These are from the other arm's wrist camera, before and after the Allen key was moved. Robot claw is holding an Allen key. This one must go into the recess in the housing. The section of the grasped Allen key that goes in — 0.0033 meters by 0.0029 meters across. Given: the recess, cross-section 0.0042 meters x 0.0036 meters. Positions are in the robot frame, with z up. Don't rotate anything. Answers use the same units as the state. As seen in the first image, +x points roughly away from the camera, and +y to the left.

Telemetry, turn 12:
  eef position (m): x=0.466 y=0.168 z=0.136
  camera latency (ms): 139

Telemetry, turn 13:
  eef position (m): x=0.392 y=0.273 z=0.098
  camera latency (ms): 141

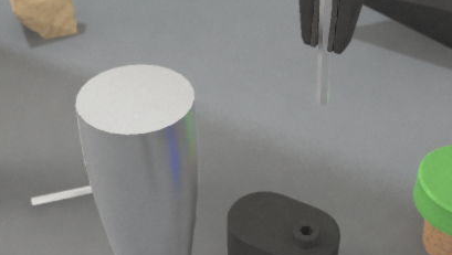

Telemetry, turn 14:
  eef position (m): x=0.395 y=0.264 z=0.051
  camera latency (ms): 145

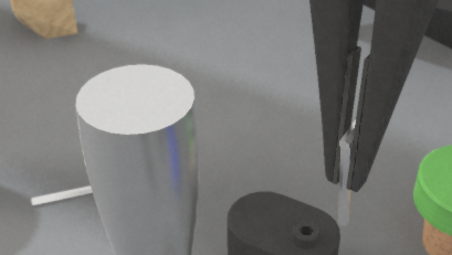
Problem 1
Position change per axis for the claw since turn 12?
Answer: x=-0.071 y=0.096 z=-0.085
